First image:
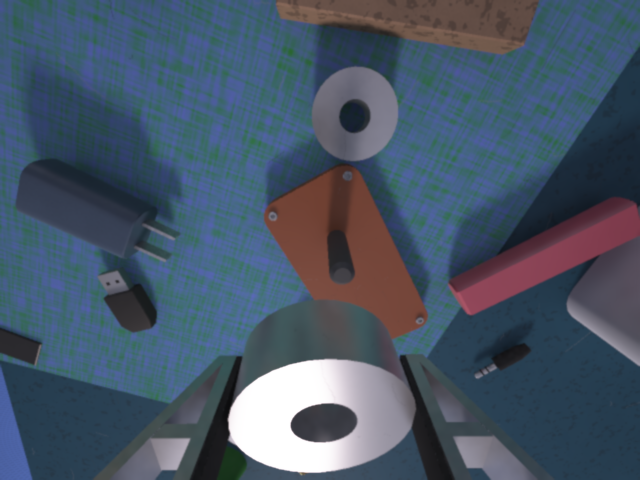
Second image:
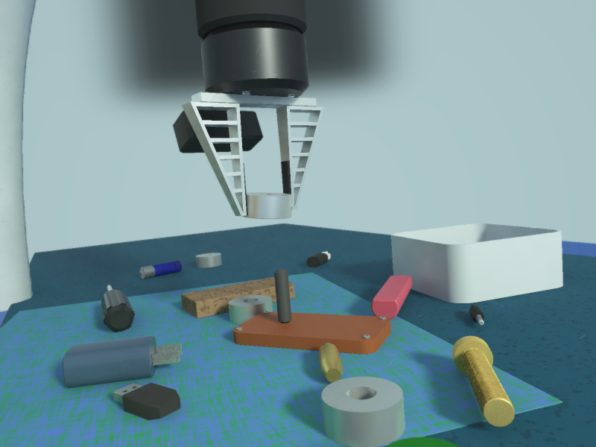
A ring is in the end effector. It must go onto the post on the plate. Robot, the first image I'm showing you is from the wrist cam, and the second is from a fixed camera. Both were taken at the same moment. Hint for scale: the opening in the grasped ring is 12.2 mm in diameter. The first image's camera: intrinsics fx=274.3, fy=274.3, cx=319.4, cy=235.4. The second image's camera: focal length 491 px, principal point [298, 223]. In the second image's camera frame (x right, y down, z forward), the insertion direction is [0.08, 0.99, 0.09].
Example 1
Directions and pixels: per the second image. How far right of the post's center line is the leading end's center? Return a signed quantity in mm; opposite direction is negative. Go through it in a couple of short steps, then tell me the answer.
Leading end at [266, 216], post at [280, 269]
Gap along the axis ≈ 37.0 mm
Pushed straight on, it lands at [270, 271]
Its miss has a component of 10.0 px left
Scale that way ≈ 1.49 px/mm
Offset = 10.0 / 1.49 = 6.7 mm
Final answer: -6.7

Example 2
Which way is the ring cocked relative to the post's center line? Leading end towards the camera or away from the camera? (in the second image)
away

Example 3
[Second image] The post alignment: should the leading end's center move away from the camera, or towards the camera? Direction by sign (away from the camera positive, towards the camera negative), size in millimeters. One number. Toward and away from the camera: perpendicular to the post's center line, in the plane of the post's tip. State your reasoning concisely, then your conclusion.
The second image: leading end at [266, 216], post at [280, 269]
The first image: leading end at [319, 356], post at [342, 275]
Let g be the gap along the axis, d the offset away from the second image's camera, and s the offset to the right in the second image
s ≈ -6.7 mm
In the second image it looks 35.6 mm out along the axis: 0.98 g + 0.18 d = 35.6
In the first image it looks 17.3 mm out along the axis: 0.49 g - 0.63 d + 0.6 s = 17.3
Solving: g = 37.2 mm, d = -4.9 mm
Final answer: 4.9
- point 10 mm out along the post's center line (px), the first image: [344, 291]
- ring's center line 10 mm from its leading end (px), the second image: [266, 200]
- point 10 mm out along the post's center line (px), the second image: [279, 254]
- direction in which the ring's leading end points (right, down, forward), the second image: [-0.03, 0.99, 0.13]
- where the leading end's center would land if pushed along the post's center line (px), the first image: [319, 276]
